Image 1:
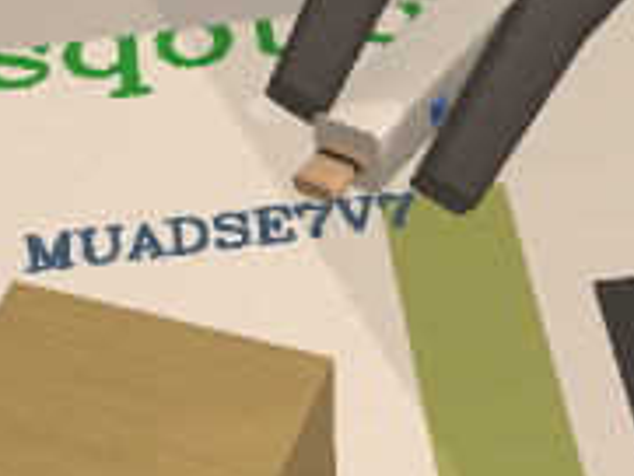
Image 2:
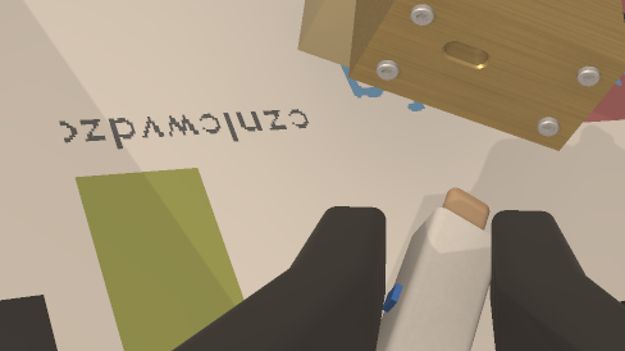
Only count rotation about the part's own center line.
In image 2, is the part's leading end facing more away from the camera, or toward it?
away
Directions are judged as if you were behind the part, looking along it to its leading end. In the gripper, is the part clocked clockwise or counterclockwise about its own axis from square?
clockwise
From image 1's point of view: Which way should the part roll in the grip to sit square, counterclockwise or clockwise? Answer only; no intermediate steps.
clockwise
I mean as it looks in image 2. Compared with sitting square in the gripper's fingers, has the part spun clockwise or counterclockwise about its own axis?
clockwise
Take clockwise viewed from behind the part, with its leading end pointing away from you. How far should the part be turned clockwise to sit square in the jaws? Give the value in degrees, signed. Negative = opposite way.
-28
